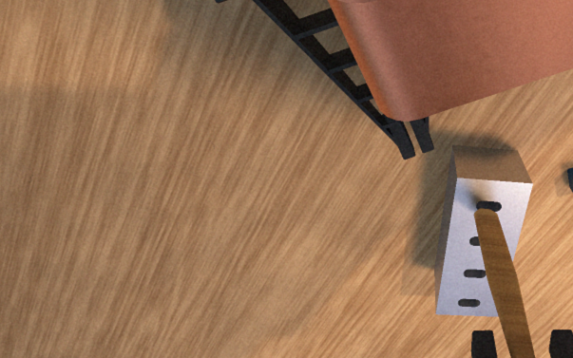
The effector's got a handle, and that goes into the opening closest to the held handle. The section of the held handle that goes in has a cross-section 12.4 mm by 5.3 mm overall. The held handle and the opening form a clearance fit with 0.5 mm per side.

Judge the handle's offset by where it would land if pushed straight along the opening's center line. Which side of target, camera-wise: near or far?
Far.
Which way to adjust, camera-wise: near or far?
Near.
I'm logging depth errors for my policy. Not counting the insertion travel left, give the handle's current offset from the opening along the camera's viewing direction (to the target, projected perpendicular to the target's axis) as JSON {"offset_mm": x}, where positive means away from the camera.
{"offset_mm": 2.0}
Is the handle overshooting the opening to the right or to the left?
left
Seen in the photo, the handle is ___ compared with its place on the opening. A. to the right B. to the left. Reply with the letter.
B
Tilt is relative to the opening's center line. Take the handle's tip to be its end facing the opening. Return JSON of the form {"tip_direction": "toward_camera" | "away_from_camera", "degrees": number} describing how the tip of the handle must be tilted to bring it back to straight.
{"tip_direction": "toward_camera", "degrees": 6}
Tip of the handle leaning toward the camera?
No
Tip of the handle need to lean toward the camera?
Yes
